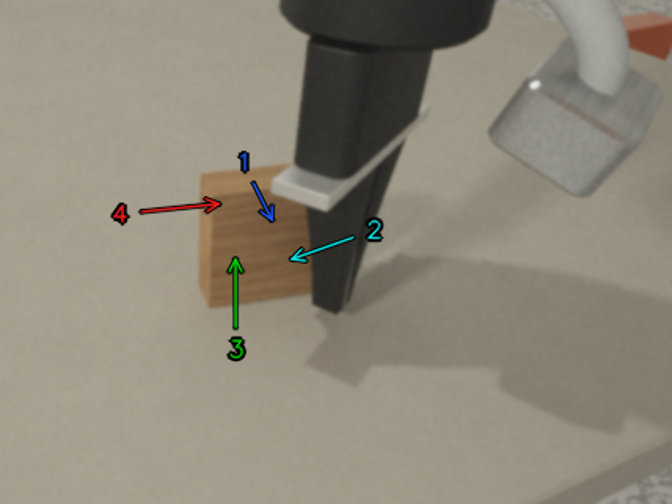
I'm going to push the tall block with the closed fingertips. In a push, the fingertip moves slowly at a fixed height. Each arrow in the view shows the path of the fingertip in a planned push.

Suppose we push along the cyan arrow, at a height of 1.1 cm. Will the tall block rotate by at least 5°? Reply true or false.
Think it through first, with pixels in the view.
The push goes from (353, 237) to (291, 259).
In the view, it goes mostly left.
The center of mass is at (264, 235). Projected to the push's height, it's at (261, 269).
The push's line passes through the center of mass.
Pushing left, through the center of mass, slides it with almost no turn.
Answer: false
